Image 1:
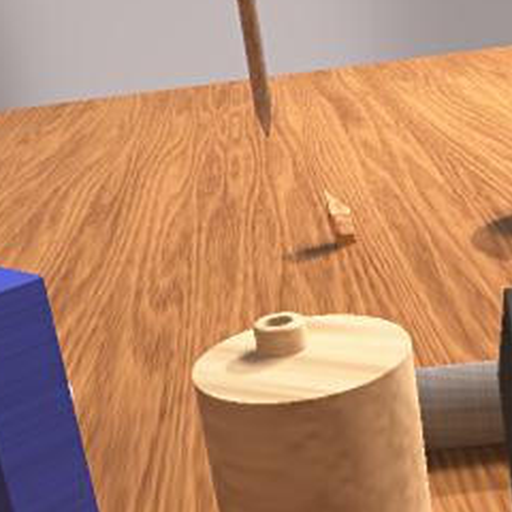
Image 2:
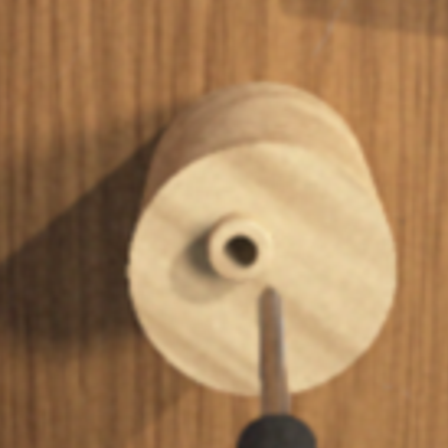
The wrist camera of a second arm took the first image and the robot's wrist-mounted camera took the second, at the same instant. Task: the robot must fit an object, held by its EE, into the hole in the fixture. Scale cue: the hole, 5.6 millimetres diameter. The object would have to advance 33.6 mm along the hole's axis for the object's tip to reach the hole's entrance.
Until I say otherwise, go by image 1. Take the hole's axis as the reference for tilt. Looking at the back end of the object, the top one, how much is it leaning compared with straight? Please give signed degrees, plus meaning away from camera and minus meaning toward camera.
-9.1°

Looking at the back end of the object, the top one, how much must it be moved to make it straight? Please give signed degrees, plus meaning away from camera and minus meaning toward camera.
+9.1°

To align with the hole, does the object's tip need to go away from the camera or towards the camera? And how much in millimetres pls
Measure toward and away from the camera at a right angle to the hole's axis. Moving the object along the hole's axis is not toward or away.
Towards, 5.7 mm

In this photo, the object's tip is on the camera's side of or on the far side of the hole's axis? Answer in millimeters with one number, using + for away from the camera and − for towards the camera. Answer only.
5.7

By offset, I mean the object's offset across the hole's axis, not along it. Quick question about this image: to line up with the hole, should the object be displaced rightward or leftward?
It should be displaced leftward.

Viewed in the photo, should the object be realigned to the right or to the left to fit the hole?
Left

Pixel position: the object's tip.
[267, 136]

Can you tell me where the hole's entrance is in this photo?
[278, 321]

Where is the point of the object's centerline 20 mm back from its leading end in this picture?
[250, 27]

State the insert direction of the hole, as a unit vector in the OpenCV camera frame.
[0.10, 0.94, 0.32]

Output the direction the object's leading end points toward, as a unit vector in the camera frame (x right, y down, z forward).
[0.07, 0.88, 0.46]

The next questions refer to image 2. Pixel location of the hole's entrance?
[240, 252]

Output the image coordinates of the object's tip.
[268, 284]

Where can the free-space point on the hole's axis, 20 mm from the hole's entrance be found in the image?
[240, 294]

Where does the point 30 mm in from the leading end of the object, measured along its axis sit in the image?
[274, 409]

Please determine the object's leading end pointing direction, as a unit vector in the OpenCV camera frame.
[0.02, -0.20, 0.98]

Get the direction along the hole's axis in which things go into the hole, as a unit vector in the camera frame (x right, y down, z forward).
[0.02, -0.04, 1.00]

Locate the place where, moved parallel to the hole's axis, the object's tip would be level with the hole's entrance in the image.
[263, 214]

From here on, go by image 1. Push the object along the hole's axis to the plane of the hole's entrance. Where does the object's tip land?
[295, 308]

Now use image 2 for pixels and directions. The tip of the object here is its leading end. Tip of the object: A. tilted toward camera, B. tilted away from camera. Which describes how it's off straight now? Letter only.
A
